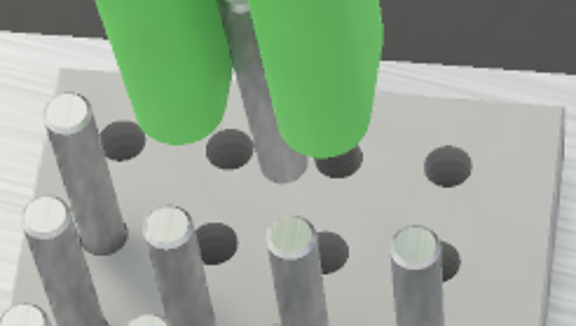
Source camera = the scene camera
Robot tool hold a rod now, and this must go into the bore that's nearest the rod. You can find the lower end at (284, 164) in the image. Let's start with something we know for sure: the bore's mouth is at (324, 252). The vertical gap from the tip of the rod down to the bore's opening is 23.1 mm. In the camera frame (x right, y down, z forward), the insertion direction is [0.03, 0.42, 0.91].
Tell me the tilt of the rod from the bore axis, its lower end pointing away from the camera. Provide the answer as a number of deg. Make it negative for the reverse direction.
3.9
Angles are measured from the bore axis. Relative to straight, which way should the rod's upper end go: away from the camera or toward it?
Its upper end should go away from the camera.
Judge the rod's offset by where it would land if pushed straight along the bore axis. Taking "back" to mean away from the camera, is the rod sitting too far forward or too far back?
too far forward
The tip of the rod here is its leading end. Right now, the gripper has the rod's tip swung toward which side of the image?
Right
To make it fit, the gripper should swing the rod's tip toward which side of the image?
Left
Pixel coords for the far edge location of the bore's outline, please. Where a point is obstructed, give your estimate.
(321, 231)
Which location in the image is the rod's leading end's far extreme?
(281, 146)
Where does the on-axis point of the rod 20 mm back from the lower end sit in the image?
(263, 77)
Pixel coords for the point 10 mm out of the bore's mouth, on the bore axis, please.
(318, 211)
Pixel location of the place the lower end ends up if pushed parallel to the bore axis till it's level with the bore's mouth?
(299, 262)
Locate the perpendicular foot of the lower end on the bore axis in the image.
(310, 153)
